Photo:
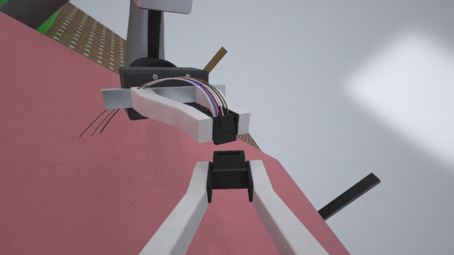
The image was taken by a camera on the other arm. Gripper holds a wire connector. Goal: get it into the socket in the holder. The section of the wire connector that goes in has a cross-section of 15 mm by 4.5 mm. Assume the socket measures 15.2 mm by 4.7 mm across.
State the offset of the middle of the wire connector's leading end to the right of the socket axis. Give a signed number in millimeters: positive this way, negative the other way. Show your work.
Leading end at (225, 142), socket at (228, 153)
Gap along the axis ≈ 8.3 mm
Pushed straight in, it lands at (225, 153)
Its miss has a component of 3.2 px to the left
Scale that way ≈ 1.46 px/mm
Offset = 3.2 / 1.46 = 2.2 mm
Answer: -2.2
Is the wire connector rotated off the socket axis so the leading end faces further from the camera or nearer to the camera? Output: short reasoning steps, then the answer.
If it were straight, the wire connector would be seen about 69° from end-on
It's seen about 76° from end-on
Its back end leans 76 - 69 = 7° further from the camera, so its leading end points nearer to the camera
Answer: nearer
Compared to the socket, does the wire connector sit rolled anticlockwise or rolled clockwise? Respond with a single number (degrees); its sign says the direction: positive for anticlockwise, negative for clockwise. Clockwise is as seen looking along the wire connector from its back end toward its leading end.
+23
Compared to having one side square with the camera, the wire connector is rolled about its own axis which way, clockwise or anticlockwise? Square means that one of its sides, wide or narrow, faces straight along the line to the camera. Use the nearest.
anticlockwise
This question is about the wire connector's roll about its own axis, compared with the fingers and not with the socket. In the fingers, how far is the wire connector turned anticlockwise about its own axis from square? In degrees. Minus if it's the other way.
-11
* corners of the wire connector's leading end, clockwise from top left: (213, 144), (234, 139), (236, 140), (215, 145)
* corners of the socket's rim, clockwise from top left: (217, 152), (239, 152), (240, 154), (217, 155)
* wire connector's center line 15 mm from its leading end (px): (222, 120)
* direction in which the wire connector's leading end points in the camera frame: [0.13, 0.98, 0.17]
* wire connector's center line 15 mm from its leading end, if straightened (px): (224, 120)
